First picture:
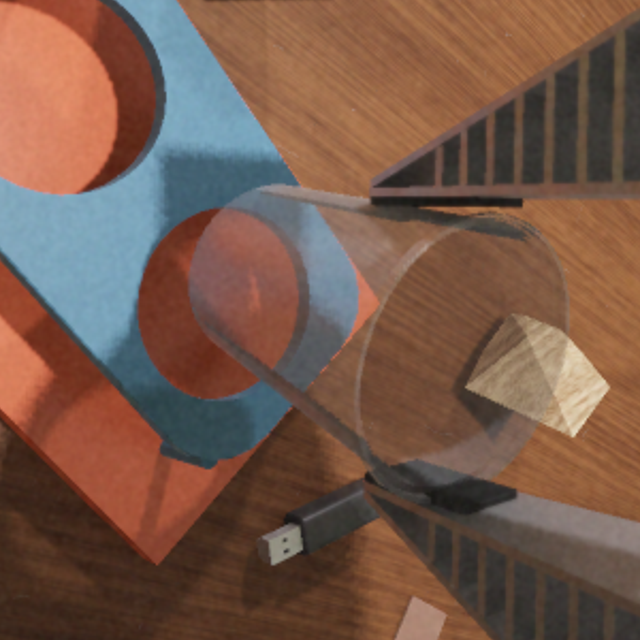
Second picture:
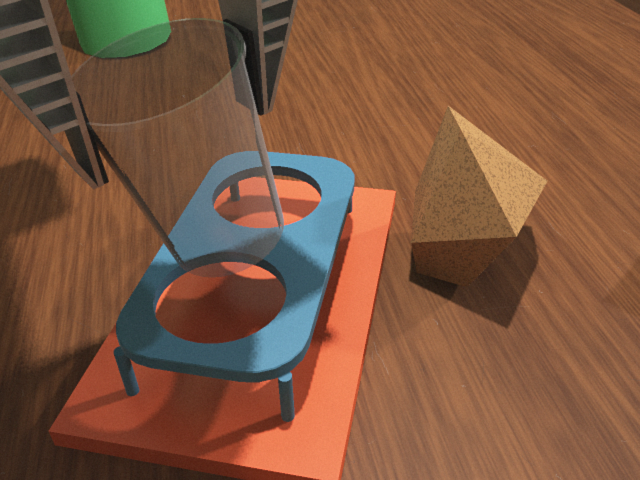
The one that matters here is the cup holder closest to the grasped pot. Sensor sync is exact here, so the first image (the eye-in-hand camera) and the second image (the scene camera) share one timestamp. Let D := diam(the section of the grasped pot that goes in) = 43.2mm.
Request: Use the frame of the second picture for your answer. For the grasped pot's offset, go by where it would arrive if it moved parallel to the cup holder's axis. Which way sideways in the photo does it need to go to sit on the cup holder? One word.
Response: left
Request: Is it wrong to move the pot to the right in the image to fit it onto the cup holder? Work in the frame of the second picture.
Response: Yes
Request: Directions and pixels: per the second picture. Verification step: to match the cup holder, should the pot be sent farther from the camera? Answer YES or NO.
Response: NO
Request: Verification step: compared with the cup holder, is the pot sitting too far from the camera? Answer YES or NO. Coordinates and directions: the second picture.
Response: YES
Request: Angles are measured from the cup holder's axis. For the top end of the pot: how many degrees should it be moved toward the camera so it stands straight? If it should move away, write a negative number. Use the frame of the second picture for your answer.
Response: -5°
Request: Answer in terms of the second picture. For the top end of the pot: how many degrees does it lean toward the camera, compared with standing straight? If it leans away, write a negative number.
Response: +5°
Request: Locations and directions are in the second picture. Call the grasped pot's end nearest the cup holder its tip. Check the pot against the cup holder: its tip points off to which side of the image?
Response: Right
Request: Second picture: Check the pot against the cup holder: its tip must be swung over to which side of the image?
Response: Left
